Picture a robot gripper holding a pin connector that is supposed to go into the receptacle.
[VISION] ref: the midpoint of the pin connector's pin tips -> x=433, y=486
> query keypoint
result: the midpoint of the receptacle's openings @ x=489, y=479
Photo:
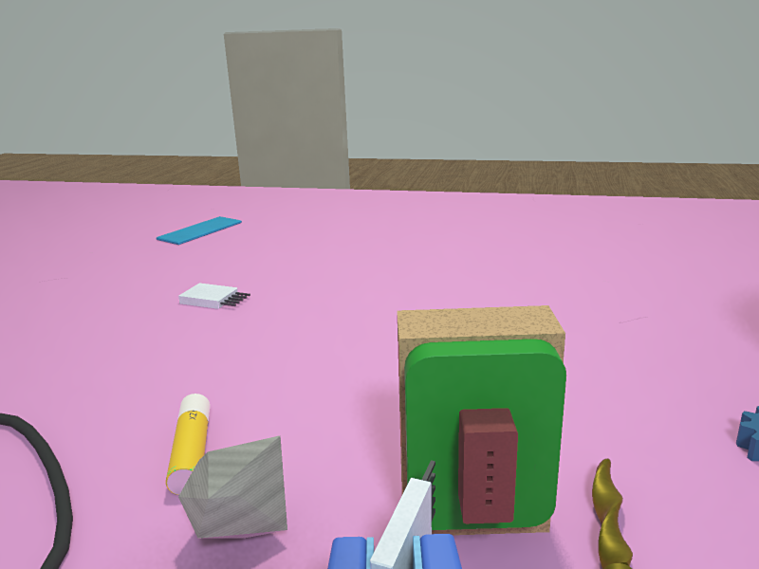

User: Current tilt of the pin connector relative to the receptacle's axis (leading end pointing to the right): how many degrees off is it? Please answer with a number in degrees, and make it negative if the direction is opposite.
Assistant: 22

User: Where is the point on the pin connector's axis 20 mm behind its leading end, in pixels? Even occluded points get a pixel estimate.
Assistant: x=405, y=549

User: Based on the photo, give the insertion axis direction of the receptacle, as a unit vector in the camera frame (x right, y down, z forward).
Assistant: [-0.01, -0.37, 0.93]

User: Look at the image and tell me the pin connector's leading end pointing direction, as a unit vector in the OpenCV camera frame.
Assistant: [0.36, -0.39, 0.85]

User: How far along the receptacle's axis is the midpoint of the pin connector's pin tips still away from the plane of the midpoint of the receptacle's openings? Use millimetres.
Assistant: 1.7 mm

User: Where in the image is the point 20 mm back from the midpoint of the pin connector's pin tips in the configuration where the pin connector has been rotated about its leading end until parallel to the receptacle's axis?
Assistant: x=441, y=551

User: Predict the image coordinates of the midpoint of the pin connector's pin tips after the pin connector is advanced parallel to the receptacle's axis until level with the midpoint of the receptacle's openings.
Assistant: x=432, y=482

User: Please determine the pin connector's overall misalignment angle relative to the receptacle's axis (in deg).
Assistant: 22°

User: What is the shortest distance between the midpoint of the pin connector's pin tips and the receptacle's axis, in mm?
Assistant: 13.4 mm
